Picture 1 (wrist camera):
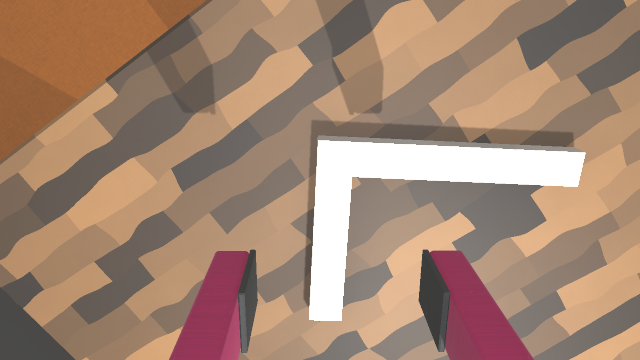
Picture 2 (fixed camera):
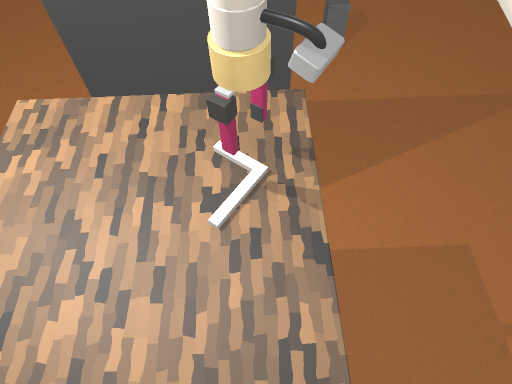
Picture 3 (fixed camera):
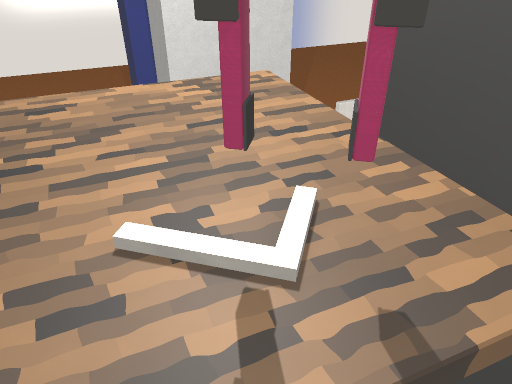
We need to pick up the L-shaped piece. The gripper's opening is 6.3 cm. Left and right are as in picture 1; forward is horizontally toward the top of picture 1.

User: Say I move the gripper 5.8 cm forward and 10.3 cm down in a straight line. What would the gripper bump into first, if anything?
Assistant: The L-shaped piece
